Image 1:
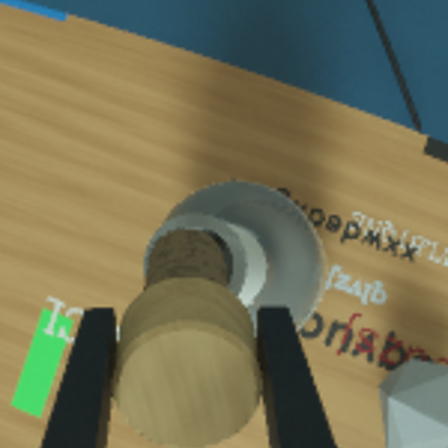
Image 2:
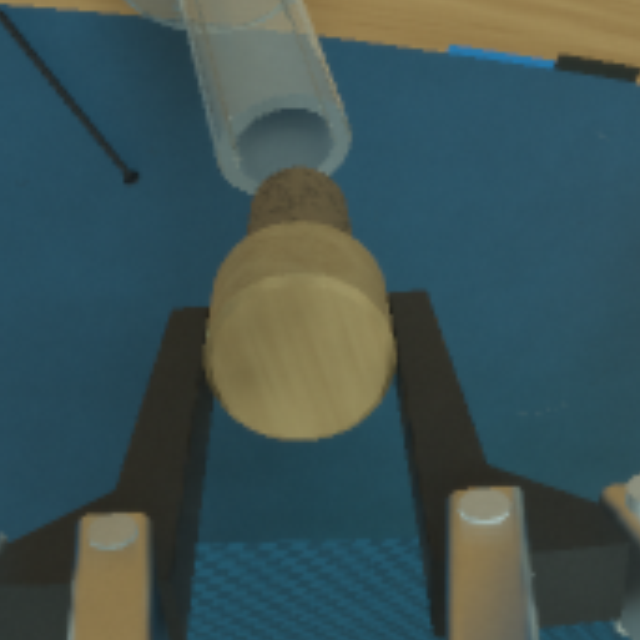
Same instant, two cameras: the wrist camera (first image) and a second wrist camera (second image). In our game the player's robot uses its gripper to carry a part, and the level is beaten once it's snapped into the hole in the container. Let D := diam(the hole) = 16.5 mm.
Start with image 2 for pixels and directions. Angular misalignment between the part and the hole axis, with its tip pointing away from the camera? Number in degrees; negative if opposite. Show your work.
If it were straight, the part would be seen about 47° from end-on
It's seen about 22° from end-on
Its rear end leans 47 - 22 = 25° towards the camera, so its tip points away from the camera
Answer: 25

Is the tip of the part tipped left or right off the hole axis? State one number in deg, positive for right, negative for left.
6
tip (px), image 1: (186, 263)
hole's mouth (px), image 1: (194, 265)
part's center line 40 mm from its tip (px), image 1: (187, 367)
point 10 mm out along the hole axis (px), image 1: (186, 265)
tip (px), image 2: (299, 212)
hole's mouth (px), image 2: (284, 147)
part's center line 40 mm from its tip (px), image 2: (299, 336)
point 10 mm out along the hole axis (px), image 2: (297, 189)
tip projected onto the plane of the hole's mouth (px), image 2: (280, 149)
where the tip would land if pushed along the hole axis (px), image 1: (198, 264)
